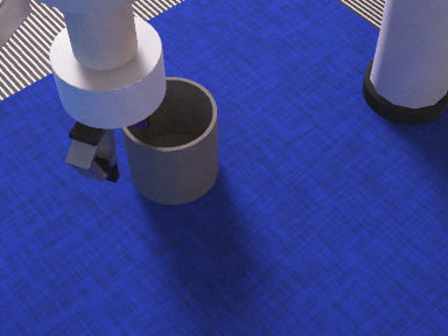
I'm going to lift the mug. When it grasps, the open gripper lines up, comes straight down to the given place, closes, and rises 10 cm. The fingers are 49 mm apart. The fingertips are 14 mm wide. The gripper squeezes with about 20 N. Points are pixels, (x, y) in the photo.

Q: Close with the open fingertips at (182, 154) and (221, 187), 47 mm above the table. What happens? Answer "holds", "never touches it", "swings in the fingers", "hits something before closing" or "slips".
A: holds
